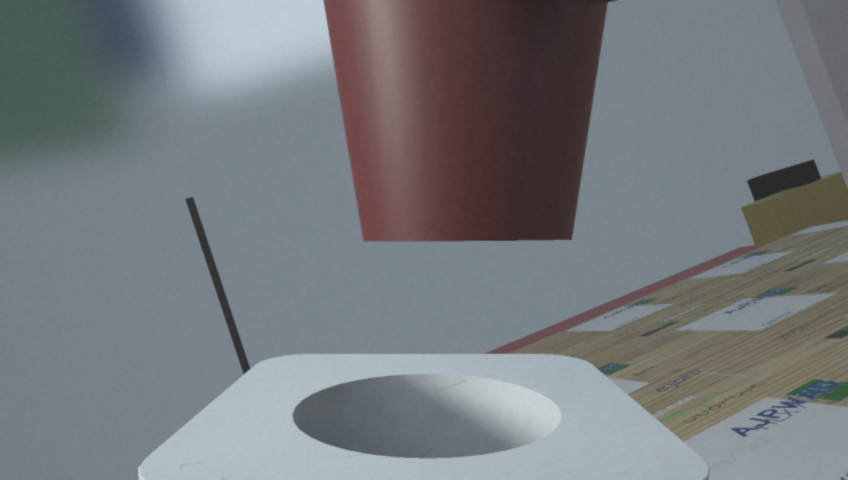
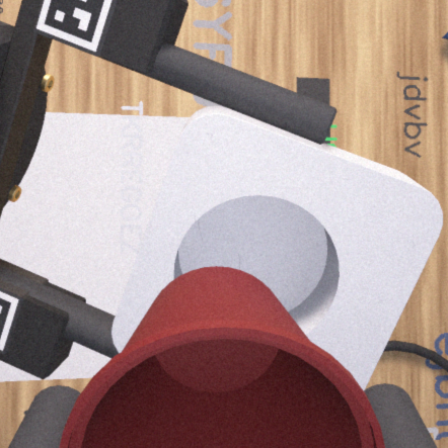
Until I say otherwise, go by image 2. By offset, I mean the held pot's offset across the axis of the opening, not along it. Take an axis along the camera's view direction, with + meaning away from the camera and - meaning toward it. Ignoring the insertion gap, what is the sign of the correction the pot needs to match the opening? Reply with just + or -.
-
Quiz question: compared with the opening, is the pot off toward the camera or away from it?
Away from it
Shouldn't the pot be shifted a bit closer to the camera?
Yes
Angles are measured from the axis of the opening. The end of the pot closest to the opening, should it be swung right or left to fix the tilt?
It should be swung right.
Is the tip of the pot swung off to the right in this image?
No.
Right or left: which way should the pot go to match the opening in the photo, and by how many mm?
Right, 9.0 mm
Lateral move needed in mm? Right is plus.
9.0 mm
